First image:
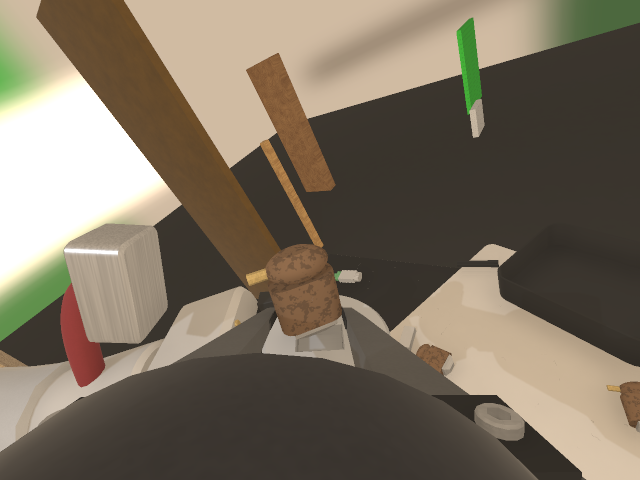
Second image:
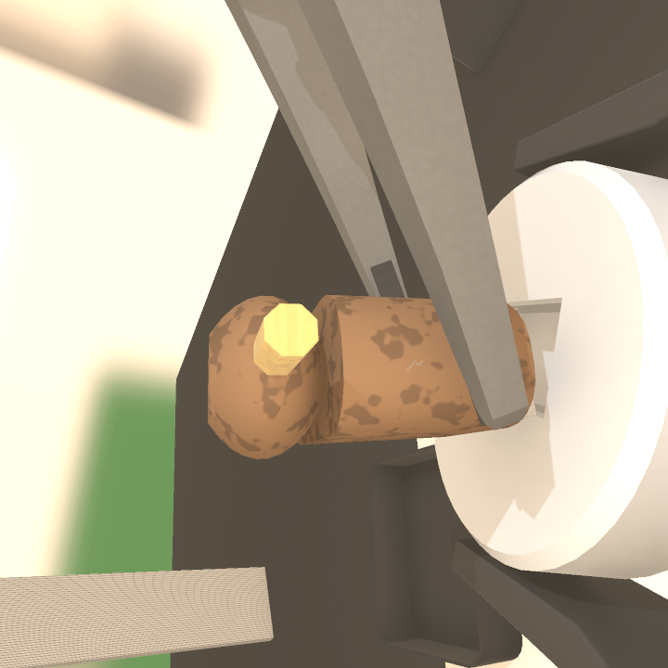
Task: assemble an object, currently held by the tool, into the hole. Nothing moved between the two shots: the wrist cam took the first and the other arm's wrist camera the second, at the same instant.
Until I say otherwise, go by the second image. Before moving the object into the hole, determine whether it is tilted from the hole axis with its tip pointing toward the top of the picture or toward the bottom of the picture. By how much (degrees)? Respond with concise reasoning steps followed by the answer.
Tip at (505, 375)
30 mm back along its center line: (330, 377)
If it were straight, that would be at (327, 348)
The difference has a component of 26.3 px toward the bottom of the picture
At about 6.58 px/mm, that's 26.3 / 6.58 = 4.0 mm
Its rear end leans asin(4.0 / 30) = 8° that way, so its tip points toward the top of the picture
Final answer: Up, 8°
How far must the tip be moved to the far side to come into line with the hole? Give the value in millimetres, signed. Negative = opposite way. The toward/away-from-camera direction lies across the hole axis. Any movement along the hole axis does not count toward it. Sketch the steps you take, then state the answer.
The second image: tip at (505, 375), hole at (509, 352)
The first image: tip at (314, 329), hole at (319, 336)
Let g be the gap along the axis, d the offset away from the second image's camera, and s the offset downward in the second image
s ≈ 3.9 mm
In the second image it looks 0.0 mm out along the axis: 0.88 g + 0.48 d - 0.01 s = 0.0
In the first image it looks -2.1 mm across the axis (right is positive): 1.0 d + 0.05 s = -2.1
Solving: g = 1.3 mm, d = -2.3 mm
Final answer: 2.3
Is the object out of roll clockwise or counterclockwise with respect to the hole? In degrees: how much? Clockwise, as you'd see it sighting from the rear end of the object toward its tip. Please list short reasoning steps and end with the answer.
Across its tip, its midline runs from (501, 353) to (509, 397)
Matched to the hole, that would run from (506, 353) to (504, 397)
So it's rolled about 18° counterclockwise
Final answer: Counterclockwise, 18°
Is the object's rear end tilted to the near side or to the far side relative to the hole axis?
Near side
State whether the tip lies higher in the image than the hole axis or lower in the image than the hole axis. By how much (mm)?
Lower, 3.9 mm
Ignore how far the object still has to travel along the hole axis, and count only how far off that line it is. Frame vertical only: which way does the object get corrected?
Toward the top
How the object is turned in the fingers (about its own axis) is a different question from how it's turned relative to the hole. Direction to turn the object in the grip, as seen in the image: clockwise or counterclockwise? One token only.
clockwise
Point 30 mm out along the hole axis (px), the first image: (315, 292)
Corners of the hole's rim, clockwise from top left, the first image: (297, 326), (340, 323), (343, 348), (296, 351)
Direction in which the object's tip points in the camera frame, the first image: [0.21, 0.90, 0.38]
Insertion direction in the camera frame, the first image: [0.06, 0.86, 0.51]
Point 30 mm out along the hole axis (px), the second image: (337, 325)
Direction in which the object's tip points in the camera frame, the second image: [0.96, 0.01, 0.27]
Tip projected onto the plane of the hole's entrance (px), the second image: (512, 376)
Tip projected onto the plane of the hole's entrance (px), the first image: (315, 331)
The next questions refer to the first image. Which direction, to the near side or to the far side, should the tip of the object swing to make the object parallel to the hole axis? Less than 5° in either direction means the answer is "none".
Far side
